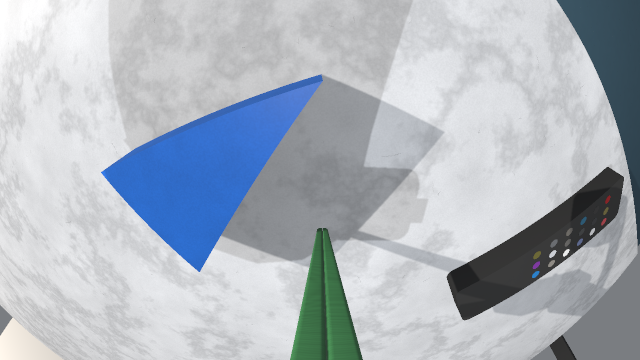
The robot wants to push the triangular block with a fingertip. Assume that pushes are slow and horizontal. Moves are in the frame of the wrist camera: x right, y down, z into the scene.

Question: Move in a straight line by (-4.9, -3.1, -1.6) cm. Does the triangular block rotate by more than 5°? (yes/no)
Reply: no

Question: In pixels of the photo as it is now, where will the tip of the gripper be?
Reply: (215, 167)

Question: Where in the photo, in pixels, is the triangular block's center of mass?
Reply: (201, 172)

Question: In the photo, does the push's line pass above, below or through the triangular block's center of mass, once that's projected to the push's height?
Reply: Through it

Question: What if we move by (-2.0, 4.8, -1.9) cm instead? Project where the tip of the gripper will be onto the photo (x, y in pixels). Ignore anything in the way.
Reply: (280, 333)

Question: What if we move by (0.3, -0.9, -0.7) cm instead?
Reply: (328, 215)

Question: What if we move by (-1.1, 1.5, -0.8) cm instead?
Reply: (299, 263)
